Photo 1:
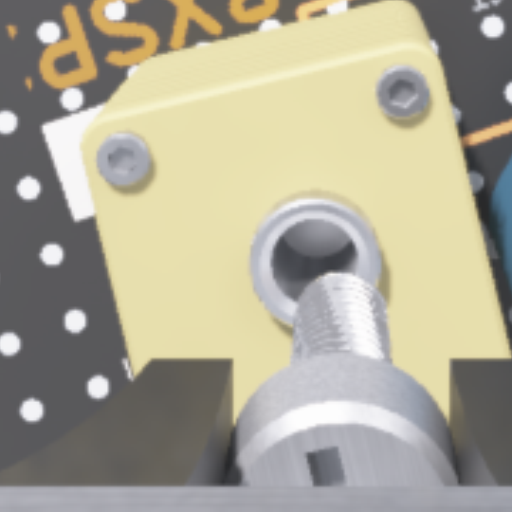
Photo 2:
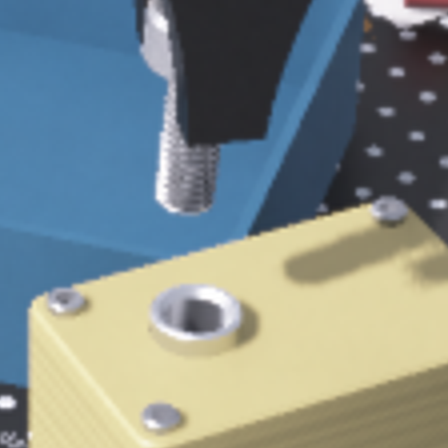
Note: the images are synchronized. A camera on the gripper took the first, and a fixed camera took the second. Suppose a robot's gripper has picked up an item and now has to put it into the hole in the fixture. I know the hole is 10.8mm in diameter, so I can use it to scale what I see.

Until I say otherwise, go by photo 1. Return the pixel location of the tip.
(340, 316)
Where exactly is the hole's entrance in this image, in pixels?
(314, 266)
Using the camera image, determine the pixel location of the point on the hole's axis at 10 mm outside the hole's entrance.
(312, 297)
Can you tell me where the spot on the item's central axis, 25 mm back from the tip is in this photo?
(341, 451)
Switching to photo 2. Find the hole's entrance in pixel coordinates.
(196, 309)
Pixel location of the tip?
(185, 199)
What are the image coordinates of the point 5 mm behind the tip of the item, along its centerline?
(188, 173)
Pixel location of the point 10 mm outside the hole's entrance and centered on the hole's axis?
(198, 261)
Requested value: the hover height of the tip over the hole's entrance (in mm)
20.4 mm
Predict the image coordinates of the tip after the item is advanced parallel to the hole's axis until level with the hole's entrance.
(180, 300)
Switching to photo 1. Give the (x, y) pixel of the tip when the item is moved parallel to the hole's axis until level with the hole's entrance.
(340, 250)
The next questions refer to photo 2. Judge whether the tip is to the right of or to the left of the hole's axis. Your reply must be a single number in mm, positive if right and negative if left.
-2.8
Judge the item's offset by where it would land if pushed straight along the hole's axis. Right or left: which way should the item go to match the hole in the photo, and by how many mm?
Right, 2.8 mm
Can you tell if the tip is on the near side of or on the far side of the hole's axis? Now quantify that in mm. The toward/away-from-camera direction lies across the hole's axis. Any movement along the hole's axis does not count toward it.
far side, 2.5 mm
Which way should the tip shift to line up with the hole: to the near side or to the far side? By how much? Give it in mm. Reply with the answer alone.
near side, 2.5 mm
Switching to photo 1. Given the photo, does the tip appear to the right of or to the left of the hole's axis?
right
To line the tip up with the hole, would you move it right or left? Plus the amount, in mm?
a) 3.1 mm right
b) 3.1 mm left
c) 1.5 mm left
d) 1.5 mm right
b
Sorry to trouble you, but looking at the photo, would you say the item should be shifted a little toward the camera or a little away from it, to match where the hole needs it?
away
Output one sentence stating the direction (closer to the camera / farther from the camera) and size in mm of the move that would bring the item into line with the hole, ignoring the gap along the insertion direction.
Move it 2.1 mm farther from the camera.
